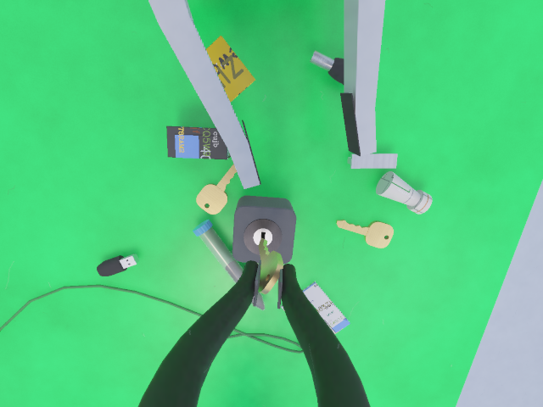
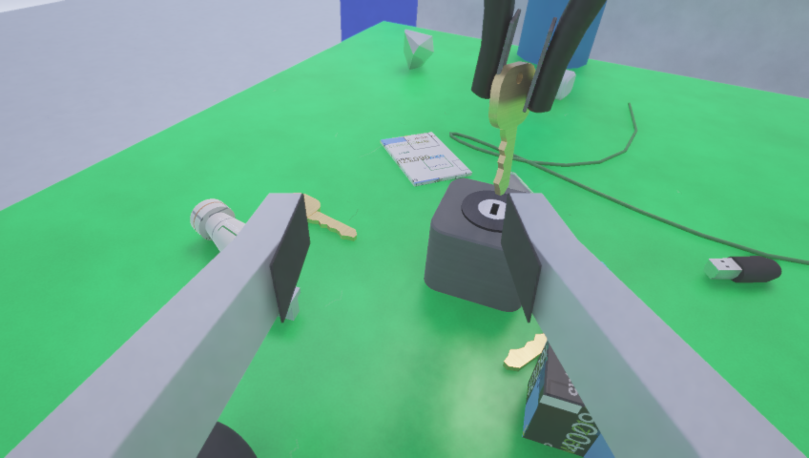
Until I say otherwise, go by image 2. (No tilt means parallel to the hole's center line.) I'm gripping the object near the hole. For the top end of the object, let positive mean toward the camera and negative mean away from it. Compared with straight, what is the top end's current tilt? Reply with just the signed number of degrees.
-6
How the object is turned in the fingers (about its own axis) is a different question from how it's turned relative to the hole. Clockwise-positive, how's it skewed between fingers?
+28°
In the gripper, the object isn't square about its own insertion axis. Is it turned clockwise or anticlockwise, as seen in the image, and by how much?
clockwise, 28°
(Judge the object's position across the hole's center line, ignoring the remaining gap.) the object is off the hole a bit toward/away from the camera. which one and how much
toward, 2 mm
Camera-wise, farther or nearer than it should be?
Nearer
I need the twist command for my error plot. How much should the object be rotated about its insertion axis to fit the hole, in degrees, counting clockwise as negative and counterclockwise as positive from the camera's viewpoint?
27°
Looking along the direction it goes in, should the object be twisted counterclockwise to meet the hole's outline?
Yes.
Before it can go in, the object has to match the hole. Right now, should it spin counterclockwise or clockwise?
counterclockwise
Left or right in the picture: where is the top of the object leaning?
Left
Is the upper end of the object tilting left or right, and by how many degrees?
Left, 5 degrees
